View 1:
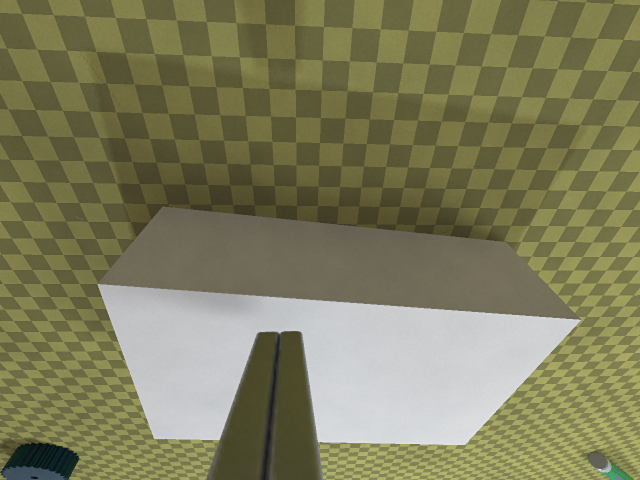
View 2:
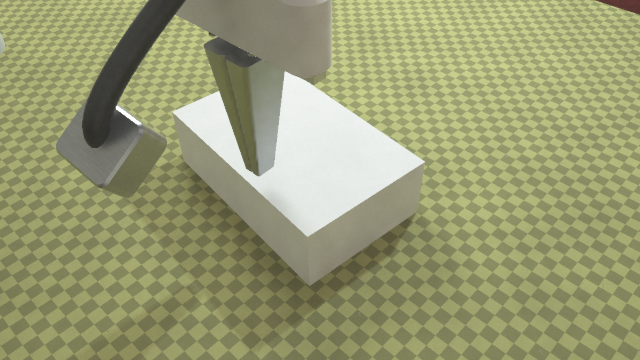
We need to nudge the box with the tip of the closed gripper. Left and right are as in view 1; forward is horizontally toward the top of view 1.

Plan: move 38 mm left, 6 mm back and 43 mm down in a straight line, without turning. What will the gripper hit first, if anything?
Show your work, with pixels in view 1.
Path of the gripper's tip: [281, 343] to [205, 276]
Height above the table: 69 mm to 26 mm
After 19 mm, a finger hits the box at [254, 327].
Answer: The box
